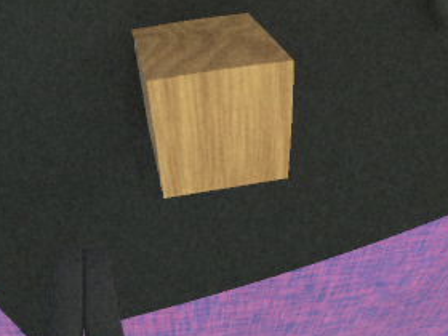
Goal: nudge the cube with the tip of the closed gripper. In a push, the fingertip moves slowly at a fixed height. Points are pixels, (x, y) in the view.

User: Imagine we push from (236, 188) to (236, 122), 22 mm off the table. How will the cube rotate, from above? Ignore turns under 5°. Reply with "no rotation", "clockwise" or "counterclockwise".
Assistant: counterclockwise

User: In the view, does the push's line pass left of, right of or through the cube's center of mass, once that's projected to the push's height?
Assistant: Right of it

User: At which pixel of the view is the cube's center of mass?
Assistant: (209, 99)

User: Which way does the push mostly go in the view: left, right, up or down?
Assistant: up
